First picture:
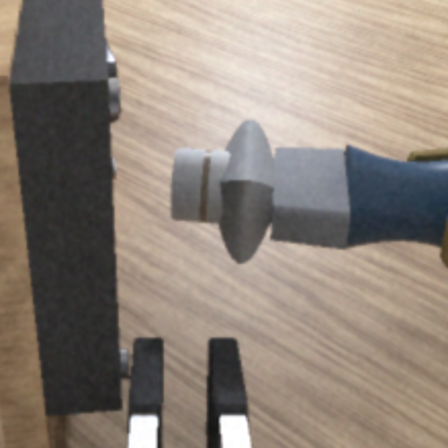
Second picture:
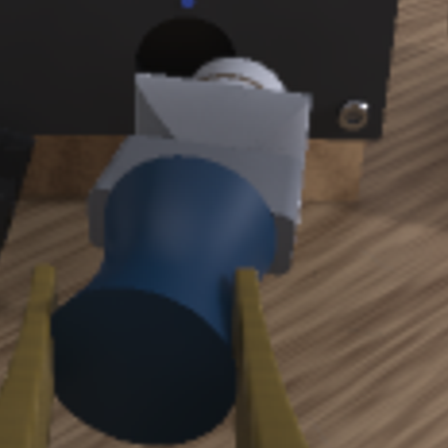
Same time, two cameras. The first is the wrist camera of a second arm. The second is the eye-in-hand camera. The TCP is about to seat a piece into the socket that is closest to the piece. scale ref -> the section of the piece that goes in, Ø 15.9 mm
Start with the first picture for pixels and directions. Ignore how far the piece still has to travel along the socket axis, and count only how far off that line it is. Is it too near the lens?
No
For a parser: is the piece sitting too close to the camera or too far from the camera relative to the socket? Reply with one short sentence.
It is too far from the camera.
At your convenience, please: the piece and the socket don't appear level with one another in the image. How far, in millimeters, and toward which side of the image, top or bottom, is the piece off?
Toward the top, 4.6 mm
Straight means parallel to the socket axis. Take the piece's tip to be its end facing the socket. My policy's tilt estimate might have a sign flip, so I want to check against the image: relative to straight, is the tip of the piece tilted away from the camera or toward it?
The tip is tilted away from the camera.
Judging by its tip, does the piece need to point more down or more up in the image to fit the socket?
down
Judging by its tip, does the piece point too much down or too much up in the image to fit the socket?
up
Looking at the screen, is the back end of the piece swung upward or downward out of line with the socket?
downward
